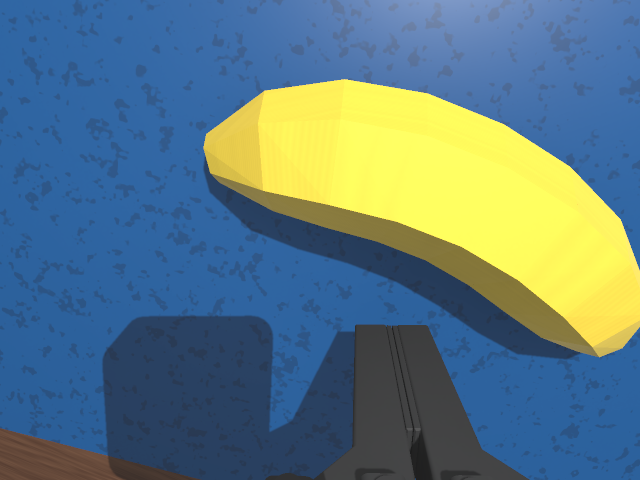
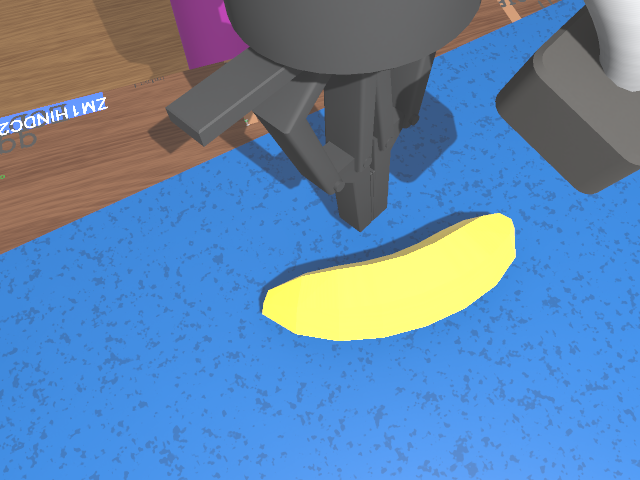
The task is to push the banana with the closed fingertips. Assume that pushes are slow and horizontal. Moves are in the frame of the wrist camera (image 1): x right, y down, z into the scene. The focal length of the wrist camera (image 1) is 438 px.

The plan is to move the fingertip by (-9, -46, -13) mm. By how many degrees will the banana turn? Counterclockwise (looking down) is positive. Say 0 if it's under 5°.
-26
